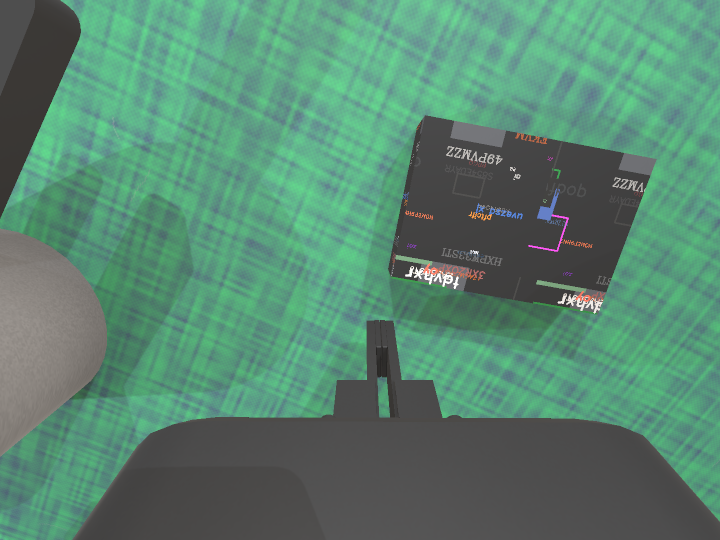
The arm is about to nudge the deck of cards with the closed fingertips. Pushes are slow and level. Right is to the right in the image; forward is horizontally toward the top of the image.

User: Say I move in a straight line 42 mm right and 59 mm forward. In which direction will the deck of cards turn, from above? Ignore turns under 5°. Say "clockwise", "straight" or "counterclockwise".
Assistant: clockwise

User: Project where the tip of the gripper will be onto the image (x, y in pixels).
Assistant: (475, 214)

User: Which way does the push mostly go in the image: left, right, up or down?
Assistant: up
